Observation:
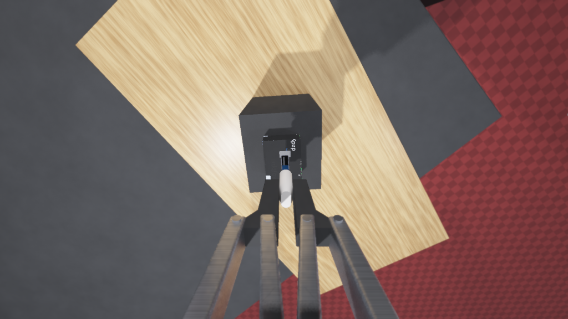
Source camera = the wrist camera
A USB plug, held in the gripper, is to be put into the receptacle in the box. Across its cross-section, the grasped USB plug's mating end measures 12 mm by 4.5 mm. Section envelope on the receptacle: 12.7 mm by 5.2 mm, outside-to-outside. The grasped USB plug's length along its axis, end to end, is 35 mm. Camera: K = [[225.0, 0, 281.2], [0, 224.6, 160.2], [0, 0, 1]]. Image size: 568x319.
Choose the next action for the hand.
Twist the USB plug 4 degrees counterclockwise, as seen from its rear end. Then guide it straight in.

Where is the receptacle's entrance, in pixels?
[285, 162]

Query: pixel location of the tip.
[285, 172]

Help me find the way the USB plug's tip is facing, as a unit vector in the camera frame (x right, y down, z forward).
[0.00, -0.44, 0.90]

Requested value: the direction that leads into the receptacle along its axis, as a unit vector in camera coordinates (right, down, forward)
[0.00, -0.41, 0.91]

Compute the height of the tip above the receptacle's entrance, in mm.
16.2 mm

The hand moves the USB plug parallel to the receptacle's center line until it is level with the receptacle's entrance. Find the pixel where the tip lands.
[285, 163]
